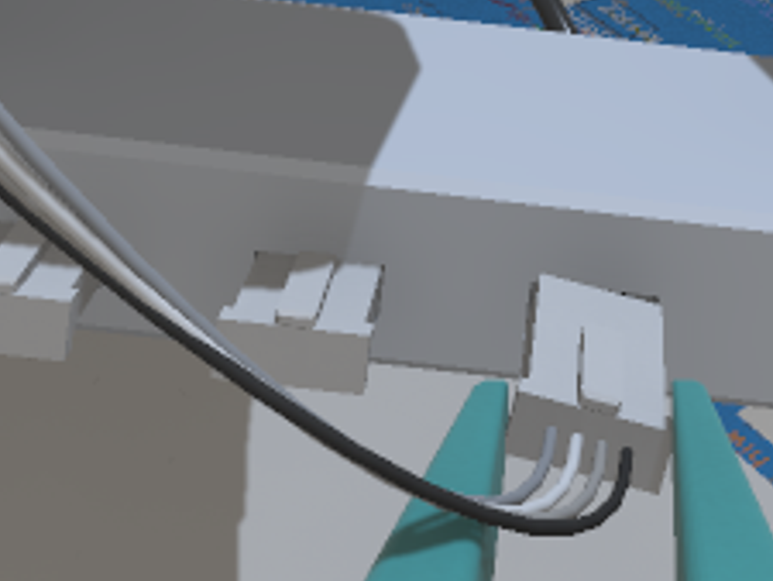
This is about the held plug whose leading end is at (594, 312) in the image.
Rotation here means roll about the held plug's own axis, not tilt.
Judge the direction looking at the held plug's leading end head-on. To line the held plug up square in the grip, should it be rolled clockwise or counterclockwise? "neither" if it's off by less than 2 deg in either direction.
clockwise
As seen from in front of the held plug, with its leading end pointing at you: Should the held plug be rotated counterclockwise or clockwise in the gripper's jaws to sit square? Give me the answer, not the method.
clockwise
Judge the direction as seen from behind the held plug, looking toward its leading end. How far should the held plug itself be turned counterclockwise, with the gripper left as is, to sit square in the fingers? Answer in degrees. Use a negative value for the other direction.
15
